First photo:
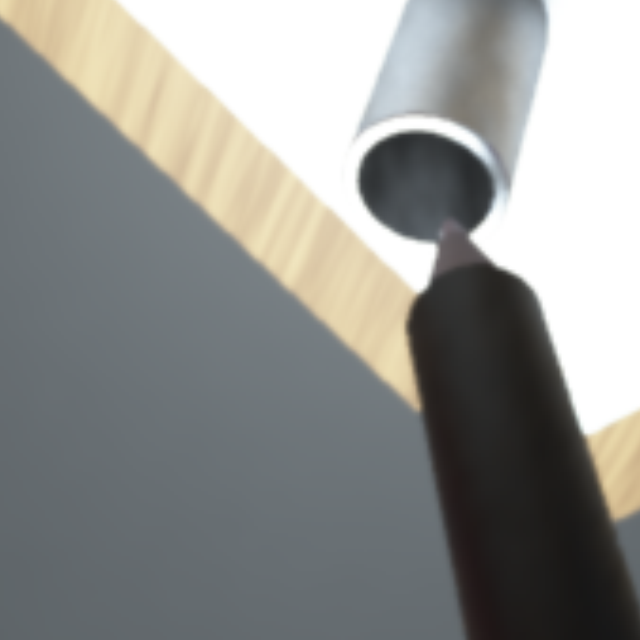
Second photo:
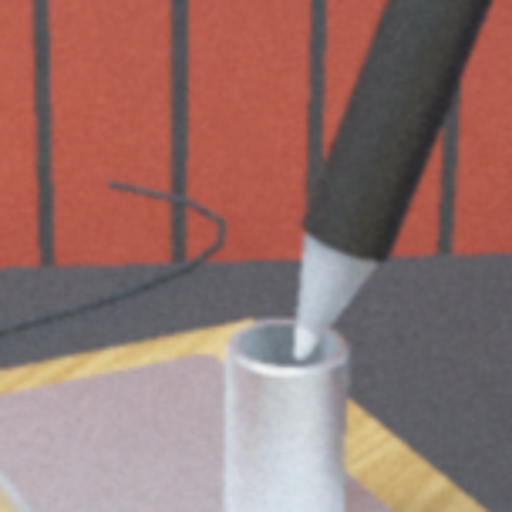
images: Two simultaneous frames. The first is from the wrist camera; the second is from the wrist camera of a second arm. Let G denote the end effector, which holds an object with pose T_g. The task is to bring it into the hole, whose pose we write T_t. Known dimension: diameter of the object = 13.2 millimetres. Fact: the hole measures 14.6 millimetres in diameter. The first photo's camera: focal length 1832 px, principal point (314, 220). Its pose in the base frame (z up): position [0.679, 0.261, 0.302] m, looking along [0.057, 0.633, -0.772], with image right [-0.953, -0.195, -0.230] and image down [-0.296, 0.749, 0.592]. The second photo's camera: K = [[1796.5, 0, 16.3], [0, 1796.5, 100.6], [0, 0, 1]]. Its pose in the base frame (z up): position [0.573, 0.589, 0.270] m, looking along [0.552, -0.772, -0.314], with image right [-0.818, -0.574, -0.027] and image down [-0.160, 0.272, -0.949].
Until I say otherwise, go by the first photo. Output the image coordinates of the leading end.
(449, 224)
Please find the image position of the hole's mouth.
(424, 187)
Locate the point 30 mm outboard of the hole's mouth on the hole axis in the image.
(362, 383)
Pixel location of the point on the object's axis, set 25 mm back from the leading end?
(485, 361)
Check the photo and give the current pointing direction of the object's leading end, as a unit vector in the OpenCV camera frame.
[-0.06, -0.49, 0.87]
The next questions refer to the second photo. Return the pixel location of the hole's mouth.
(287, 344)
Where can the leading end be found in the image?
(299, 356)
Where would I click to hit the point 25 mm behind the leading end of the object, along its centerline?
(360, 199)
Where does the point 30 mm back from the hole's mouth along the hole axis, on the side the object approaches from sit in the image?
(291, 150)
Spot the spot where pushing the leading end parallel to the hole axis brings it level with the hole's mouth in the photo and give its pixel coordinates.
(299, 358)
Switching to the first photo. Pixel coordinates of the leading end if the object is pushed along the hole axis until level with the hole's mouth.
(450, 222)
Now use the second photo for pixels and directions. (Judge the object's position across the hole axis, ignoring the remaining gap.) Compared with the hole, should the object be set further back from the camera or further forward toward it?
Further back
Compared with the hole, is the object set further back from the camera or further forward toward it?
Further forward
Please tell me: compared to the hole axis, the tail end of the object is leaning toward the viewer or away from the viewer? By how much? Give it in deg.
4 degrees away
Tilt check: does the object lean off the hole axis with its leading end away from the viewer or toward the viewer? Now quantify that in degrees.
4 degrees toward
